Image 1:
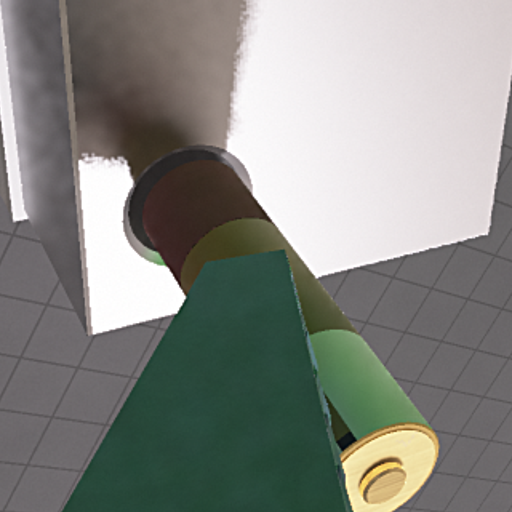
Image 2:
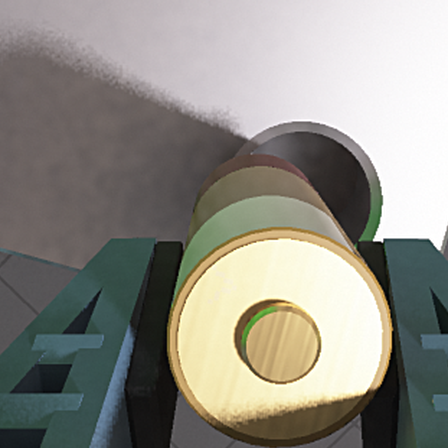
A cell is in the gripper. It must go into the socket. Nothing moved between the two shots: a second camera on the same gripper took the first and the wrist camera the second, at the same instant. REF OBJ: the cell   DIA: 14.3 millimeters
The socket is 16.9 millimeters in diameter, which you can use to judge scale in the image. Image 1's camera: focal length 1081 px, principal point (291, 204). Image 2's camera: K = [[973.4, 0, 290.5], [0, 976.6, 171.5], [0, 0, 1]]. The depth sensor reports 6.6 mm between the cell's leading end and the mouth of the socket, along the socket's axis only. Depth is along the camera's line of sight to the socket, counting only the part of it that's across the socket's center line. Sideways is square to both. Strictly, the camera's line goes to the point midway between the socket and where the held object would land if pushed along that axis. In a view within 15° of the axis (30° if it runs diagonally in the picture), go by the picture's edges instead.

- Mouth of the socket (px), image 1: (189, 207)
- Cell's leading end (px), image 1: (192, 204)
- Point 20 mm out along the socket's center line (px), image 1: (246, 284)
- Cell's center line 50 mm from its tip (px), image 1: (379, 478)
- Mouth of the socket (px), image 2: (301, 202)
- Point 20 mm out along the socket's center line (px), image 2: (300, 229)
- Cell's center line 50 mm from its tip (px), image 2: (280, 340)
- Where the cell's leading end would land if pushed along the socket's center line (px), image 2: (259, 207)
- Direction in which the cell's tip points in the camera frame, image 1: [-0.44, -0.55, 0.71]
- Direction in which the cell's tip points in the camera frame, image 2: [-0.07, -0.11, 0.99]
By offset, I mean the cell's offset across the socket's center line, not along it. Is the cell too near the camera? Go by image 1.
Yes
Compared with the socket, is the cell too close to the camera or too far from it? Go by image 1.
Too close
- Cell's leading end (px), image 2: (256, 215)
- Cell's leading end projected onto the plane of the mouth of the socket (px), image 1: (175, 181)
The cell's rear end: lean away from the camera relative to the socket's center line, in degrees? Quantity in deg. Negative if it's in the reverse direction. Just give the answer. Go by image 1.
4
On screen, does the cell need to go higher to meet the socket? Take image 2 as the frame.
Yes
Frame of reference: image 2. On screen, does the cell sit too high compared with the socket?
No
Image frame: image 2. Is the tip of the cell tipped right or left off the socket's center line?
Left
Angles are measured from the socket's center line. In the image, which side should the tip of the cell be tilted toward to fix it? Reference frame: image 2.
Right
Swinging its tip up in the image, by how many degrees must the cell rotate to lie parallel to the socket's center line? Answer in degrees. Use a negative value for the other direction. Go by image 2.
-1
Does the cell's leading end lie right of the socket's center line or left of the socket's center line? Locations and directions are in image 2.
Left
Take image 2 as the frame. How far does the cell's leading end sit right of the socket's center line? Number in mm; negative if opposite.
-5.1
